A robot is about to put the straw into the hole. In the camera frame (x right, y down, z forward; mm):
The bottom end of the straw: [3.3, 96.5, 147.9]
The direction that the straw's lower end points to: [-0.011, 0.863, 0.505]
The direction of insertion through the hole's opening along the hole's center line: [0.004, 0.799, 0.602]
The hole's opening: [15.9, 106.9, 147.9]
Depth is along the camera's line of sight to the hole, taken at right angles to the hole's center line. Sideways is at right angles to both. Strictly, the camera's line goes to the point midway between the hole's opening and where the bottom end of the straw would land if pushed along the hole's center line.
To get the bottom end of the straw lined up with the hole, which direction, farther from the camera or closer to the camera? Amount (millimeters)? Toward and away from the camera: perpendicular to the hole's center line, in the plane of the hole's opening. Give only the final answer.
closer, 4 mm

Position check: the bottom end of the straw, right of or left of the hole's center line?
left

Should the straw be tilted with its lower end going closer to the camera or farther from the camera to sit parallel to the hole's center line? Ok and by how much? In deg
farther, 6.7 degrees
